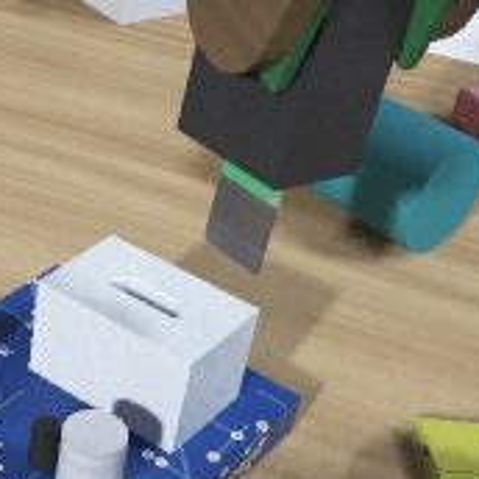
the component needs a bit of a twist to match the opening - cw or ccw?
ccw
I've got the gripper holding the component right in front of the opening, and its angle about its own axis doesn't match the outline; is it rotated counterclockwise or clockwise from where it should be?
It's rotated 16° clockwise from where it should be.
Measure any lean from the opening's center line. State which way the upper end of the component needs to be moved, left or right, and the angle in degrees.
Left, 3 degrees
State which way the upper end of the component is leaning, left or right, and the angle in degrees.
Right, 3 degrees
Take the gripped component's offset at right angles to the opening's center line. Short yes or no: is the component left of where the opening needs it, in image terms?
No
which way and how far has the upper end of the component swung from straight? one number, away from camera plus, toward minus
+5°
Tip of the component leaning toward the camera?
Yes
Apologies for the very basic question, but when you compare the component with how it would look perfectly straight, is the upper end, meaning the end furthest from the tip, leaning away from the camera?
Yes
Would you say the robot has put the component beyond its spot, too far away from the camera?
No
